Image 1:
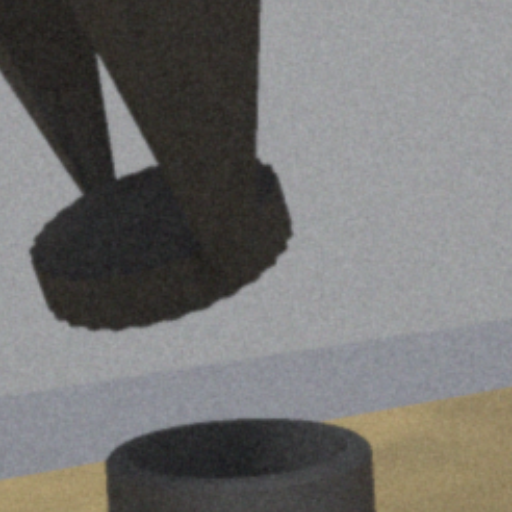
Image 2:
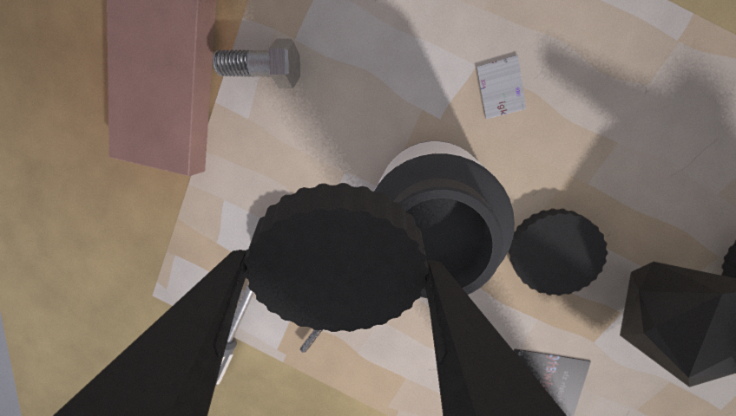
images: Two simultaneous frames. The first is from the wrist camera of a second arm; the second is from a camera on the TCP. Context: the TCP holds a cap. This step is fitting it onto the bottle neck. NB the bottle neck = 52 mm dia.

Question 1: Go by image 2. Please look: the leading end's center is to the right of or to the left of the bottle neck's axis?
Left
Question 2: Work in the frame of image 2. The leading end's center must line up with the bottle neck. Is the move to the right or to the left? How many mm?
37.4 mm right
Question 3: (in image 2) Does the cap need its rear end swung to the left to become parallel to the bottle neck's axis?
Yes
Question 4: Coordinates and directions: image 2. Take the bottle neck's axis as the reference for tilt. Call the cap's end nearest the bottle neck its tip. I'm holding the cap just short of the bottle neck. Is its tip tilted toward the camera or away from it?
Toward the camera.
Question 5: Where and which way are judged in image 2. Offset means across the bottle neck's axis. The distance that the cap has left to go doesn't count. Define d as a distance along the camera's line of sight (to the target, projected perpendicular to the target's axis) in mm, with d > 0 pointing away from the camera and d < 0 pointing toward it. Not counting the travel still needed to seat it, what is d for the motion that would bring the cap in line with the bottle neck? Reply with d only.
4.2
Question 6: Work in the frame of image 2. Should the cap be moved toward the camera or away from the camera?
away from the camera
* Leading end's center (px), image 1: [169, 260]
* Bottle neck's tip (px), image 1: [238, 448]
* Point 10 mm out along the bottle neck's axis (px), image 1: [234, 396]
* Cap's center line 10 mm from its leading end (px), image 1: [156, 220]
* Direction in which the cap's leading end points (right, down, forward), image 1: [0.29, 0.92, 0.27]
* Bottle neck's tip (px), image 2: [440, 246]
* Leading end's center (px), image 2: [339, 252]
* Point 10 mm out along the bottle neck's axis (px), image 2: [441, 256]
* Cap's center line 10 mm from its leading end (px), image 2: [337, 274]
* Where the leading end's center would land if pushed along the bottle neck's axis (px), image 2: [355, 222]
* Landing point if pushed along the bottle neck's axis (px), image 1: [177, 411]
